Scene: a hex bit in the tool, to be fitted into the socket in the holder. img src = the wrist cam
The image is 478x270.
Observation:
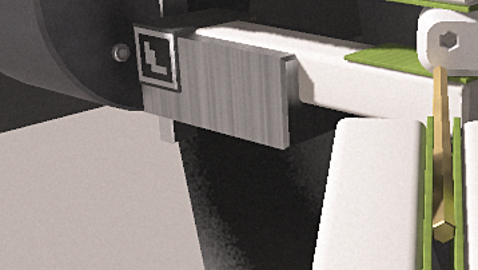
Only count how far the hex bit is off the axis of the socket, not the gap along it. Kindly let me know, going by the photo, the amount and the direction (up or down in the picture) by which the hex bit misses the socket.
Down, 7.1 mm
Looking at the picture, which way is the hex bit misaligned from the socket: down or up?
Down
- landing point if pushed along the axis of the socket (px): [439, 72]
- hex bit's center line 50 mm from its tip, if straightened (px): [441, 152]
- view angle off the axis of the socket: 13 degrees
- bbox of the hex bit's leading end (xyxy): [433, 65, 446, 79]
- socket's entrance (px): [449, 40]
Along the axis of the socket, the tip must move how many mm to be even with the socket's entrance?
Hard to tell from nearly end-on: probably 0 to 12 mm. A side view would help.
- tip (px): [439, 72]
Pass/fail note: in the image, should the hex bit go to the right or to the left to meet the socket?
To the right
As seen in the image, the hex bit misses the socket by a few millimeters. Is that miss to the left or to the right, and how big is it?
To the left, 2.2 mm
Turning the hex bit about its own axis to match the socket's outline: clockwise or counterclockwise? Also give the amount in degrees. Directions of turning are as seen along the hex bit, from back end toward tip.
counterclockwise, 1 degree
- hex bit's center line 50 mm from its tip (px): [441, 152]
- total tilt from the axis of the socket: 0 degrees
